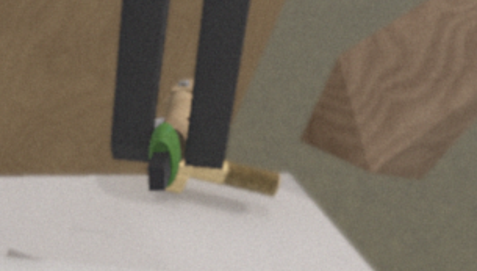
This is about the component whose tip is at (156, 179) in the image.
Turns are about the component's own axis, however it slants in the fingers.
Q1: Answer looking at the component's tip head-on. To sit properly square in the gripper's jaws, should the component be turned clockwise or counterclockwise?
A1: clockwise
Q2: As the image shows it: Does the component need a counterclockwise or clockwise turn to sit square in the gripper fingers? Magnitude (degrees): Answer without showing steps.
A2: clockwise, 9°
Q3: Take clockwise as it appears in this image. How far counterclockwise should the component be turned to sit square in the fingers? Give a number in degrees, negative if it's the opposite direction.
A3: -9
